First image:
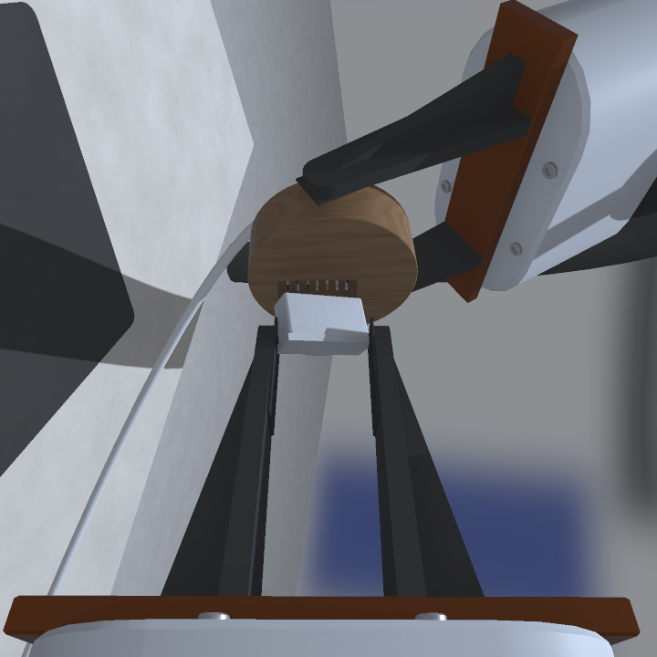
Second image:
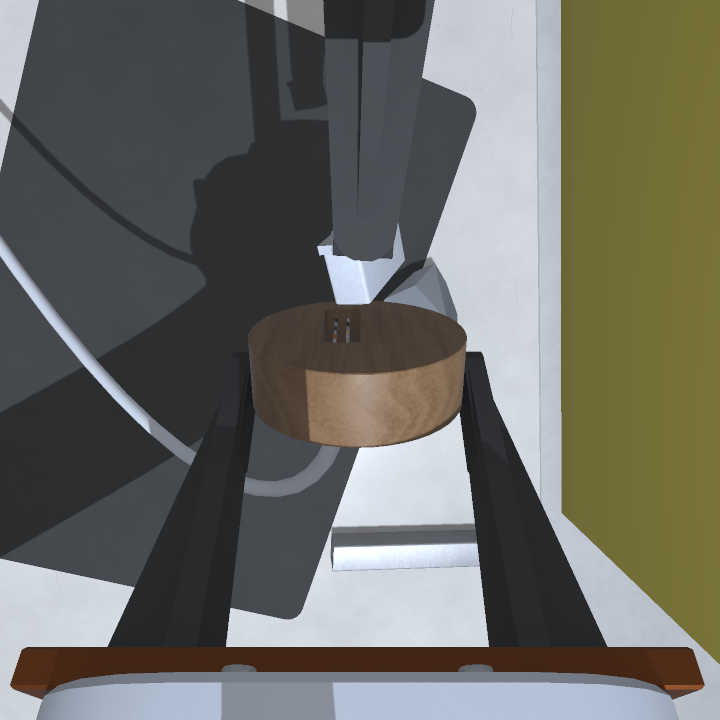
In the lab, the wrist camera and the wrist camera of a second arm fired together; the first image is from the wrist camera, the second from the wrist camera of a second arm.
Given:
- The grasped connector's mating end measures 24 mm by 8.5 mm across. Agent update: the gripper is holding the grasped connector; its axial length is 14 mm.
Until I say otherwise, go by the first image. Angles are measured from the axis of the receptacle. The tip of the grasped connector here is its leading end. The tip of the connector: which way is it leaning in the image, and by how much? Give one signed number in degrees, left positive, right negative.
7°
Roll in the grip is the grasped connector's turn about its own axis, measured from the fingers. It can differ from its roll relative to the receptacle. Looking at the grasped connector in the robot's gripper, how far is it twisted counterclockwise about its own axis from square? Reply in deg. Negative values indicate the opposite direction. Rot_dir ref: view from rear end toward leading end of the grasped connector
-25
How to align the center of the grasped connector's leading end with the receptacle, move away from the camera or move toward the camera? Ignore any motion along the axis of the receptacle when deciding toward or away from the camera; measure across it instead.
Away
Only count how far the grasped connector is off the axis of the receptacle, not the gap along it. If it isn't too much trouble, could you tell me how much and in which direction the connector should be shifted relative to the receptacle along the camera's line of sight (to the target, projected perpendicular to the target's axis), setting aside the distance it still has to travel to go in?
7.4 mm away from the camera
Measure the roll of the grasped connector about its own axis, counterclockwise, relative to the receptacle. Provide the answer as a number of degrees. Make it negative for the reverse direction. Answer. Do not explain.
-24
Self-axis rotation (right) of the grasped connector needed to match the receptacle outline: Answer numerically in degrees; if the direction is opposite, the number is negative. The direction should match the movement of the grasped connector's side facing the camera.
-24
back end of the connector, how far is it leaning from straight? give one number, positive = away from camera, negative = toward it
+12°
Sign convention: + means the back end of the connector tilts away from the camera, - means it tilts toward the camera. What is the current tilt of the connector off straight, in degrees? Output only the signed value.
+12
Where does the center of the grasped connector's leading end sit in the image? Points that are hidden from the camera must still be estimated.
(318, 302)
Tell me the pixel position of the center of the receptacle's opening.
(317, 290)
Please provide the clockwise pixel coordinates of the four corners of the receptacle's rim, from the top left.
(275, 281), (358, 279), (357, 298), (278, 300)
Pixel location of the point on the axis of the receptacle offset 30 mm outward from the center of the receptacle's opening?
(320, 375)
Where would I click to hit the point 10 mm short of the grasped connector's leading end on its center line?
(323, 334)
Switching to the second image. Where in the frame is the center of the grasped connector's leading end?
(372, 281)
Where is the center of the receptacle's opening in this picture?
(341, 324)
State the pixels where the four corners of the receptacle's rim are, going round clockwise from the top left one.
(325, 309), (360, 309), (360, 342), (319, 342)
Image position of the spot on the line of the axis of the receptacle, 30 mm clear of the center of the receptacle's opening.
(339, 195)
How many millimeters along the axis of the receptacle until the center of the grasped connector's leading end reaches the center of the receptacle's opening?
10.5 mm
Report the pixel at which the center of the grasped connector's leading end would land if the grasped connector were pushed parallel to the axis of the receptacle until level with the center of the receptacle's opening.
(372, 324)
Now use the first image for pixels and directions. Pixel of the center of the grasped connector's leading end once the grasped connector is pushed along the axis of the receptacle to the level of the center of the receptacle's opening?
(317, 273)
